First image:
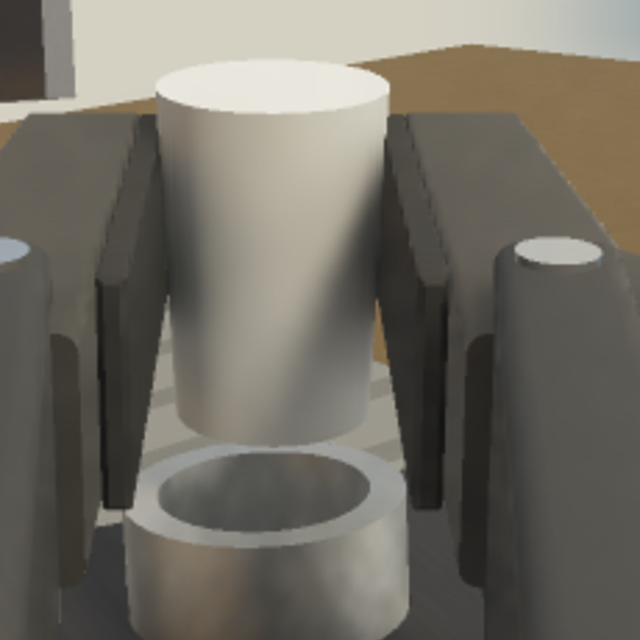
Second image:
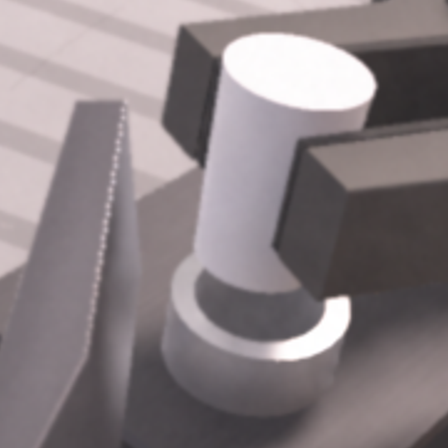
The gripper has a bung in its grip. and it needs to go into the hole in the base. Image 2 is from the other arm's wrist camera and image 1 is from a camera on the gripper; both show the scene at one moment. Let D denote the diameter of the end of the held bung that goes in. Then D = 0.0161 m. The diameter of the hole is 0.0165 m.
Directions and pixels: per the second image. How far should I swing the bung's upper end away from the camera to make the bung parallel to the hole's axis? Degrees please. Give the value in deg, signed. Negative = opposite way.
-5
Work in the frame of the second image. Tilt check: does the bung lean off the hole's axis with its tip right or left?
left
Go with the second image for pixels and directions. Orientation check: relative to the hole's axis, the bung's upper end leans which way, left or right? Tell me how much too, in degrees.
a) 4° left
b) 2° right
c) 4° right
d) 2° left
b
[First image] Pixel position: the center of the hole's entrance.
[263, 489]
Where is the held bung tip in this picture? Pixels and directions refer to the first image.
[272, 406]
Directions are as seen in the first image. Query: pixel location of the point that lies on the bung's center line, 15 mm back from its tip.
[272, 221]
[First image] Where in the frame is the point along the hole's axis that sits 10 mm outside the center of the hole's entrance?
[257, 365]
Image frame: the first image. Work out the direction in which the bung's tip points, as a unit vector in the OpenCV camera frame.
[0.00, 0.96, 0.29]
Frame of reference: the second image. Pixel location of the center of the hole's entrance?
[260, 296]
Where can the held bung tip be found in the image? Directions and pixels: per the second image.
[255, 254]
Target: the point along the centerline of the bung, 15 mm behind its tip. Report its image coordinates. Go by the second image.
[280, 149]
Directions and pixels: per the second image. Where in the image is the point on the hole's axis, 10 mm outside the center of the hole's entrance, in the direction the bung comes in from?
[273, 233]
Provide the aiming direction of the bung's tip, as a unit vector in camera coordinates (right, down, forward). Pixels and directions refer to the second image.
[-0.20, 0.85, 0.48]
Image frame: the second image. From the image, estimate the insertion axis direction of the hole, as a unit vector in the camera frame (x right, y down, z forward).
[-0.16, 0.82, 0.55]
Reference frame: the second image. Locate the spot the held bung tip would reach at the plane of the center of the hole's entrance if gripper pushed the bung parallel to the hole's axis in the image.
[248, 294]
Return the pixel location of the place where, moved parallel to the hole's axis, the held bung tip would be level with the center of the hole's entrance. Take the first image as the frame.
[276, 483]
